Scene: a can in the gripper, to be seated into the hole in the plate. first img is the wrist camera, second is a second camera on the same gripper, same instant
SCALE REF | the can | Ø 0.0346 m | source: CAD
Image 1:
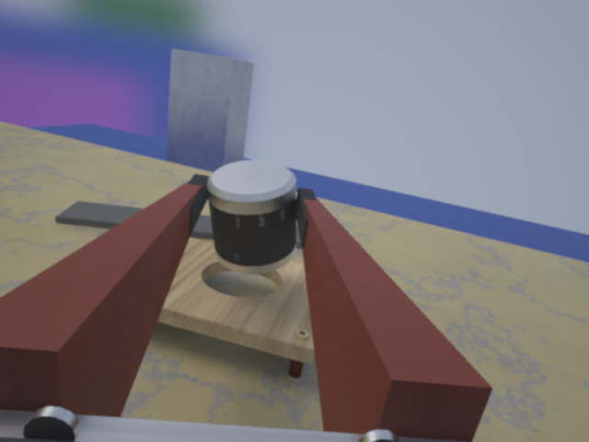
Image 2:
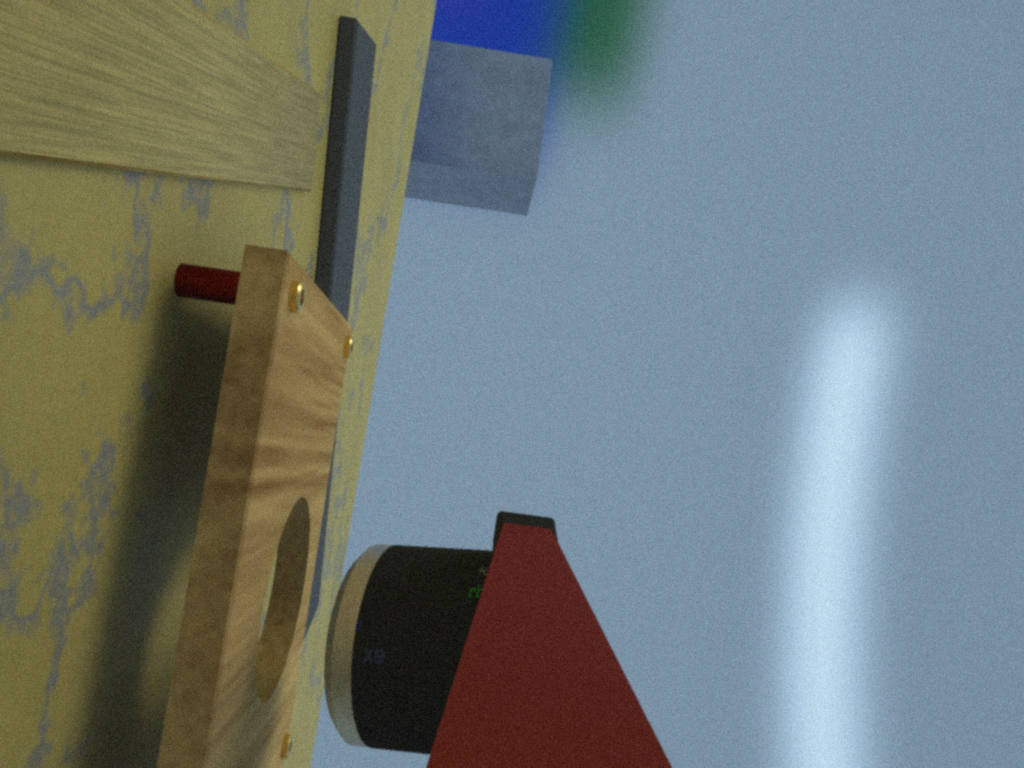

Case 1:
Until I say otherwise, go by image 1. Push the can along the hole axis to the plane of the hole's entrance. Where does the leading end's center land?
(252, 282)

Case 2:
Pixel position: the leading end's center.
(256, 251)

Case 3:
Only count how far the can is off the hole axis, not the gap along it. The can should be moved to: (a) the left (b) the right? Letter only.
a

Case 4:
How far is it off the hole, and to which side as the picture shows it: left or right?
5 mm to the right

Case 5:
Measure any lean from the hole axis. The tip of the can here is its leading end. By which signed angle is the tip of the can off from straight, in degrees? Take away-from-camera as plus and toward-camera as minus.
+13°

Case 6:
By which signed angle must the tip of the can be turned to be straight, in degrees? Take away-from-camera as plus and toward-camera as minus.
-13°

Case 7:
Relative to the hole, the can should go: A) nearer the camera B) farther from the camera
B

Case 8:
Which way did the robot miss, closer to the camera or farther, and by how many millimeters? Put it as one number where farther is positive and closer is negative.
-4 mm

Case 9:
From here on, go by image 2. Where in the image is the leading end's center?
(359, 640)

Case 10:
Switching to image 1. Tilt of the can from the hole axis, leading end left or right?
right

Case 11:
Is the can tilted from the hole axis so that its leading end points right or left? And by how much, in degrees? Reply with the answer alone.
9° right

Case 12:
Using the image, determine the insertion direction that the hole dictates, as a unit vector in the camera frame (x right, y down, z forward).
[-0.15, 0.94, 0.32]

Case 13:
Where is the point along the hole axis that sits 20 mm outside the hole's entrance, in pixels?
(247, 235)

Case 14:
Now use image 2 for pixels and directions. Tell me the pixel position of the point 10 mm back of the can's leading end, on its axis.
(412, 644)

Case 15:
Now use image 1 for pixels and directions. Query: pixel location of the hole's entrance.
(242, 276)

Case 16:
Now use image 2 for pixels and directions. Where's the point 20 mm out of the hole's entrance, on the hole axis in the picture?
(394, 610)

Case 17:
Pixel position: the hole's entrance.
(285, 596)

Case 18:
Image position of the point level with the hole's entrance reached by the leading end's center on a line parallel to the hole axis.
(277, 630)

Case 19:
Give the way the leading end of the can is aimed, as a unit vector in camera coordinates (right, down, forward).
[-0.98, -0.02, 0.19]

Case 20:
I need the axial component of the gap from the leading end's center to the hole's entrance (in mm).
15

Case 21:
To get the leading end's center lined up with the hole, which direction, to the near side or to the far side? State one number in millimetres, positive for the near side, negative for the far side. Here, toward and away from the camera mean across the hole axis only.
-1
